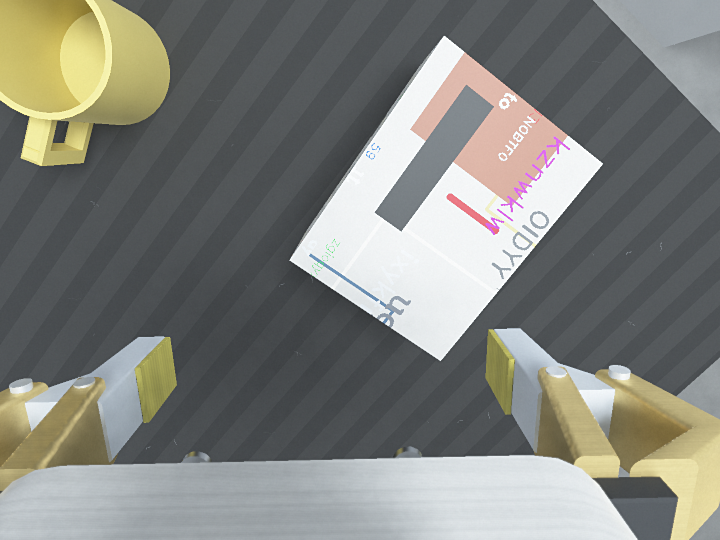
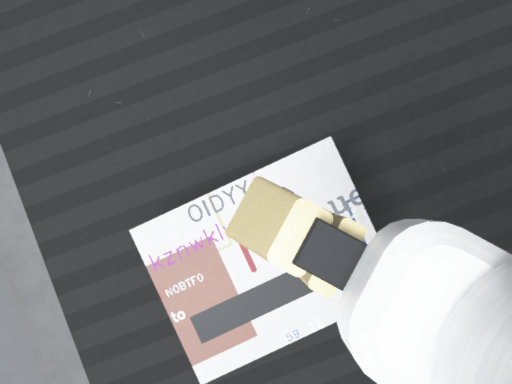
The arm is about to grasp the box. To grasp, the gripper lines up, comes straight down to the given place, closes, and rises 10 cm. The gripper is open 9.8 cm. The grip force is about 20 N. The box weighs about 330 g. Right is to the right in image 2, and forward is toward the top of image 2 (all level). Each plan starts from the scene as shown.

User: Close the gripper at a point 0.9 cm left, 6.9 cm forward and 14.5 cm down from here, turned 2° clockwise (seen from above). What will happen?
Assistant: It slips out as the fingers close.

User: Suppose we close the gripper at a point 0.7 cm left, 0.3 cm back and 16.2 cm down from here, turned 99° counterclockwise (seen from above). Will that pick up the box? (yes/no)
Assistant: no

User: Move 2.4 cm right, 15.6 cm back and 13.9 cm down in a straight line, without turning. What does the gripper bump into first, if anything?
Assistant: Nothing
